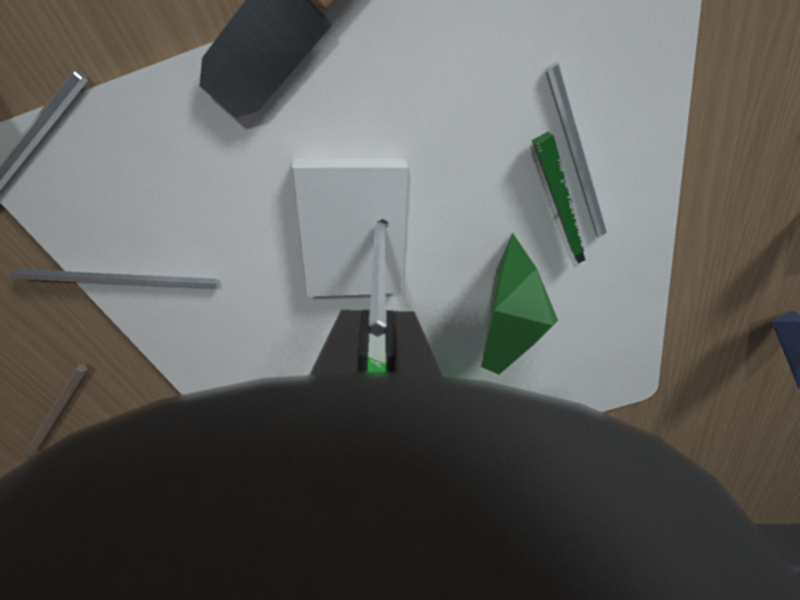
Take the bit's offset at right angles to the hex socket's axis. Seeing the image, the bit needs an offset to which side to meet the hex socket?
The right
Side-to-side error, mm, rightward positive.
-1.2 mm
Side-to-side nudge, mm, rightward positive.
1.2 mm
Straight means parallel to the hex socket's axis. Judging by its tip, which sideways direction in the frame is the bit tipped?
Right
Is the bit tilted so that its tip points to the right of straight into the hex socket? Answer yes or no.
yes
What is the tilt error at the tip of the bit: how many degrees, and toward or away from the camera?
9° away from the camera
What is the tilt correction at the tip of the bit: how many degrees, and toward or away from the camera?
9° toward the camera
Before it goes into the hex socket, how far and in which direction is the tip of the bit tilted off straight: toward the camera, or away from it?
9° away from the camera
